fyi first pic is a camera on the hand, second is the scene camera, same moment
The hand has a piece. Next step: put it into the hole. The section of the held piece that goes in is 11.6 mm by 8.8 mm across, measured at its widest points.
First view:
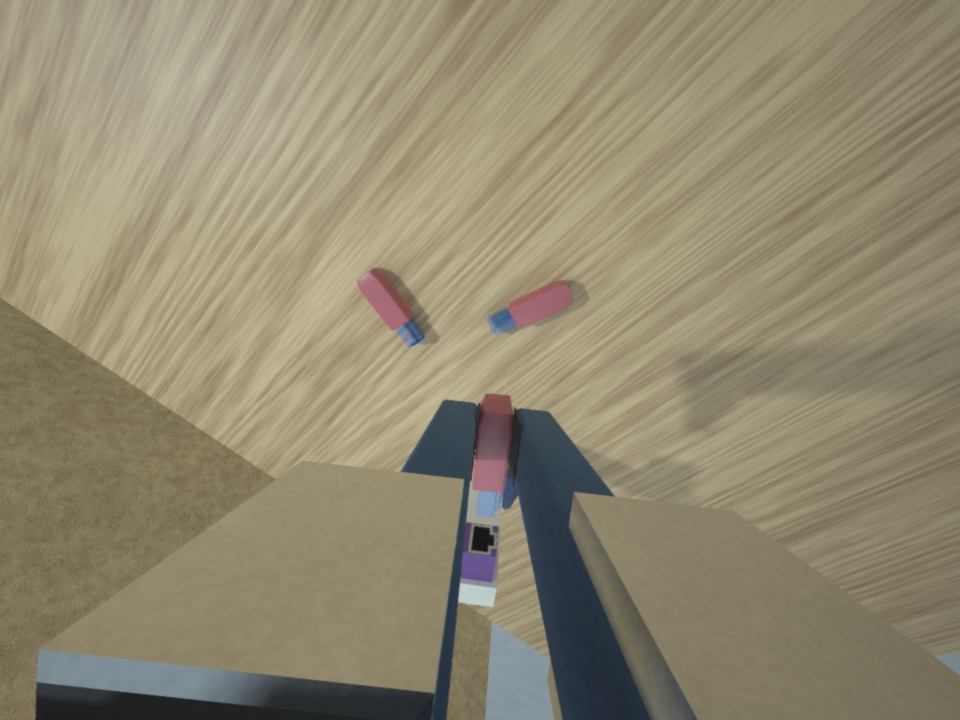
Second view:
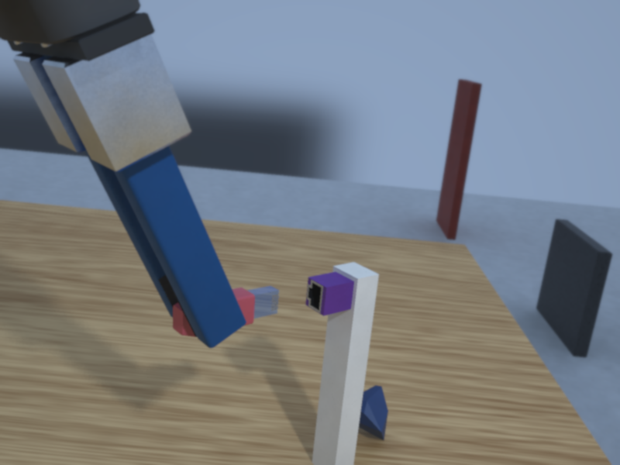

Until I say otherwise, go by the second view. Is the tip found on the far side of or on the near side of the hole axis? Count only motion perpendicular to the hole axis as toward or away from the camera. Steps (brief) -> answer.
The second view: tip at (274, 299), hole at (315, 296)
The first view: tip at (485, 504), hole at (480, 538)
Let g be the gap along the axis, d the offset away from the second view's camera, and s the offset downward in the second view
s ≈ -2.9 mm
In the second view it looks 19.4 mm out along the axis: 0.8 g + 0.6 d = 19.4
In the first view it looks 0.0 mm across the axis (right is positive): 0.86 d - 0.51 s = 0.0
Solving: g = 25.5 mm, d = -1.7 mm
=> Near side
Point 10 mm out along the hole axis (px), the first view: (483, 523)
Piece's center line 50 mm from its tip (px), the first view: (497, 403)
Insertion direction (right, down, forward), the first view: [-0.10, 0.86, 0.50]
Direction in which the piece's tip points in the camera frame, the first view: [-0.08, 0.86, 0.51]
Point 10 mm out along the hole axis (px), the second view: (299, 300)
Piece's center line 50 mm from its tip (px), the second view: (178, 320)
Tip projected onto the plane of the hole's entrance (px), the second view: (316, 290)
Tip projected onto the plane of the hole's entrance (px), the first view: (479, 545)
